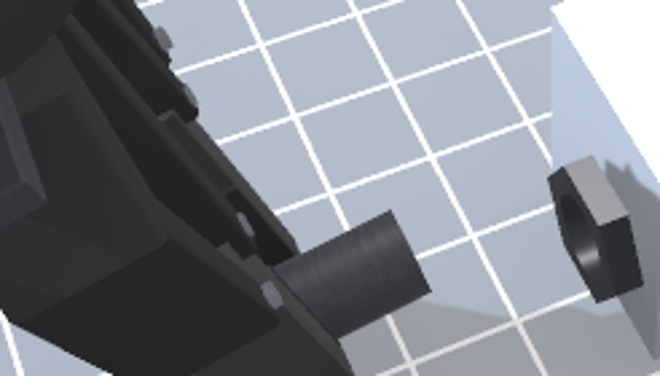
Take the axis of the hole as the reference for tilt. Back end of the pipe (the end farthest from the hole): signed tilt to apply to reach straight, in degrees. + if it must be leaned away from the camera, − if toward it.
-8°
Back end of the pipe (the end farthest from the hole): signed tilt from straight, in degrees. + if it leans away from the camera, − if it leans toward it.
8°
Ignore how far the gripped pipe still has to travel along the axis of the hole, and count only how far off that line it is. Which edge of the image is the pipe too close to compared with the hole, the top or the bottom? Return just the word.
top
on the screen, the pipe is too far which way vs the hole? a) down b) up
b
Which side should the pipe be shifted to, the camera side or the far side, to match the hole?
The camera side, 6 mm.
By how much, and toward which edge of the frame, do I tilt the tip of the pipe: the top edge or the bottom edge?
6° toward the bottom edge
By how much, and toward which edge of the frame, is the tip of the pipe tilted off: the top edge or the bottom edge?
6° toward the top edge
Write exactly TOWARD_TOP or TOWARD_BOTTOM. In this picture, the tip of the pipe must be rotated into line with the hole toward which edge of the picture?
TOWARD_BOTTOM
